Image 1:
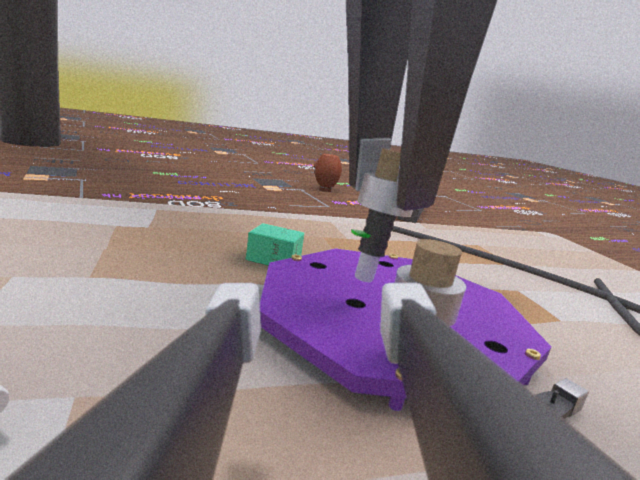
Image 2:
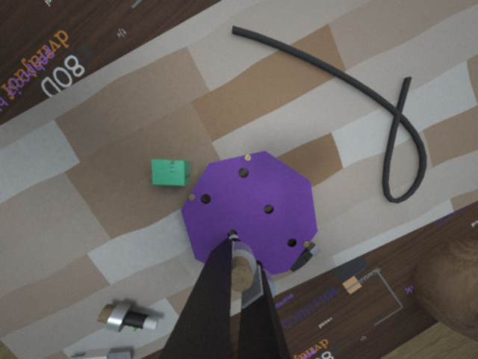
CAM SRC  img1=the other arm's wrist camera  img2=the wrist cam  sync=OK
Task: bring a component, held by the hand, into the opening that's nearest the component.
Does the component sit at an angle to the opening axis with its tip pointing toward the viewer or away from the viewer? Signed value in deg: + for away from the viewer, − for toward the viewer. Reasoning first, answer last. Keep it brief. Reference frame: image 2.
Tip at (233, 238)
50 mm back along its center line: (238, 270)
If it were straight, that would be at (233, 276)
The difference has a component of 6.1 px toward the viewer
At about 1.39 px/mm, that's 6.1 / 1.39 = 4.4 mm
Its rear end leans asin(4.4 / 50) = 5° that way, so its tip points away from the viewer
=> 5

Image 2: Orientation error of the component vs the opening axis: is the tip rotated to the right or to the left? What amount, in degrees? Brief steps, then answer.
Tip at (233, 238)
50 mm back along its center line: (238, 270)
If it were straight, that would be at (233, 276)
The difference has a component of 5.6 px to the right
At about 1.55 px/mm, that's 5.6 / 1.55 = 3.6 mm
Its rear end leans asin(3.6 / 50) = 4° that way, so its tip points to the left
=> 4° left

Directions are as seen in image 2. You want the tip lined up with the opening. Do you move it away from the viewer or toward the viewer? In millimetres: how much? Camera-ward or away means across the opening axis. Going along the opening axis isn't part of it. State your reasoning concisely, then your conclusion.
Image 2: tip at (233, 238), opening at (232, 233)
Image 1: tip at (363, 278), opening at (355, 303)
Let g be the gap along the axis, d the offset away from image 2's camera, and s the offset to the right in image 2
s ≈ 1.3 mm
In image 2 it looks 4.4 mm out along the axis: 0.44 g + 0.9 d - 0.01 s = 4.4
In image 1 it looks 11.8 mm out along the axis: 0.9 g - 0.43 d - 0.02 s = 11.8
Solving: g = 12.6 mm, d = -1.2 mm
=> 1.2 mm away
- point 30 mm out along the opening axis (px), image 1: (367, 243)
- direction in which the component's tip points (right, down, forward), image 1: [-0.24, 0.94, 0.26]
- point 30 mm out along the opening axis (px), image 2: (231, 250)
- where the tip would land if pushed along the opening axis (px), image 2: (233, 232)
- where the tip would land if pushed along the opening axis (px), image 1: (358, 302)

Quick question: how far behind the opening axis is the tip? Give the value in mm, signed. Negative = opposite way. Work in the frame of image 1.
1.2
